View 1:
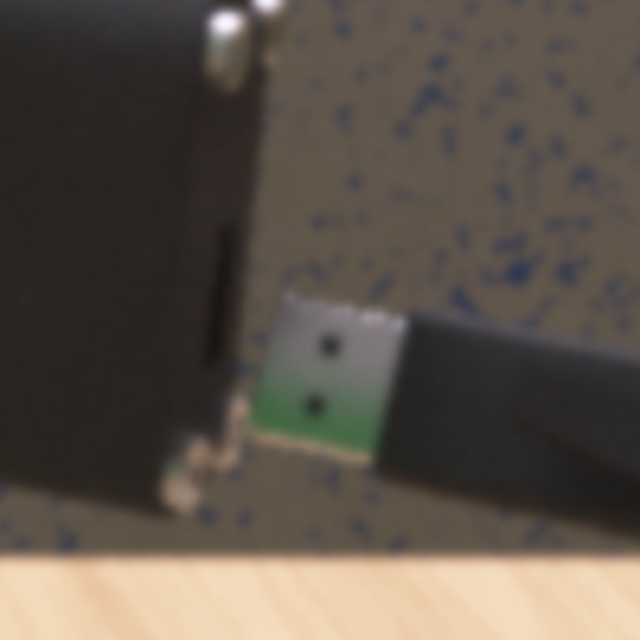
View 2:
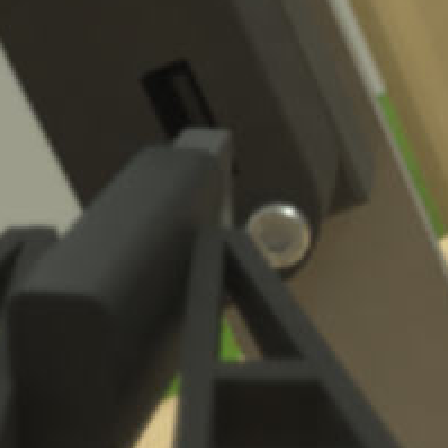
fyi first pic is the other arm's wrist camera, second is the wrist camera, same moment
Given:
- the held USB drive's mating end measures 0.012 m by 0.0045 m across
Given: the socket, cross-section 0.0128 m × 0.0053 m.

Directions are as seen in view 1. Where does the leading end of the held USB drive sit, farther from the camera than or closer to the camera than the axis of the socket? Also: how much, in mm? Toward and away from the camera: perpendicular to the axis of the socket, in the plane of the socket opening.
1.9 mm farther

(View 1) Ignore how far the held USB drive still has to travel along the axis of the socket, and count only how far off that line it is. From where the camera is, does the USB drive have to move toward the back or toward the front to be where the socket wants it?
front

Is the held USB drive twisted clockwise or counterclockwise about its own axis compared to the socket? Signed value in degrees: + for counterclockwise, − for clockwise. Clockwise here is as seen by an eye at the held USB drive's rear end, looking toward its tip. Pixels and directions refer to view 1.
-25

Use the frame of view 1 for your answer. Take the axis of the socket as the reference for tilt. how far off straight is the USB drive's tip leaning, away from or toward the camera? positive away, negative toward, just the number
+4°

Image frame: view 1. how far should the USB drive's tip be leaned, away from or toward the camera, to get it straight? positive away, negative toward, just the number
-4°

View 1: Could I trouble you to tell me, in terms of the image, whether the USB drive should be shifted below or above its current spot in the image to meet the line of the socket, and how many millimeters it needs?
Above, 5.3 mm

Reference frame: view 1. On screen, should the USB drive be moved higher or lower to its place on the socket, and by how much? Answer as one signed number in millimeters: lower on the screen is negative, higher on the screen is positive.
+5.3 mm
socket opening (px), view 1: (220, 295)
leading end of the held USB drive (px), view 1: (267, 367)
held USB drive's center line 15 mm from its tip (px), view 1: (431, 402)
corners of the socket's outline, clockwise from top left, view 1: (218, 231), (235, 217), (221, 358), (204, 373)
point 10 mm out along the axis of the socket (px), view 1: (331, 315)
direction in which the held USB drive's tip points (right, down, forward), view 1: [-0.89, -0.21, 0.40]
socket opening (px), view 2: (189, 126)
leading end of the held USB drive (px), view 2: (209, 189)
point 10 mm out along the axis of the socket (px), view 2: (172, 150)
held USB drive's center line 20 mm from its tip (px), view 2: (159, 257)
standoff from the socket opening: 4.8 mm
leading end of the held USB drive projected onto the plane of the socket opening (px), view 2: (216, 177)
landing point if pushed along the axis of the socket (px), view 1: (214, 357)
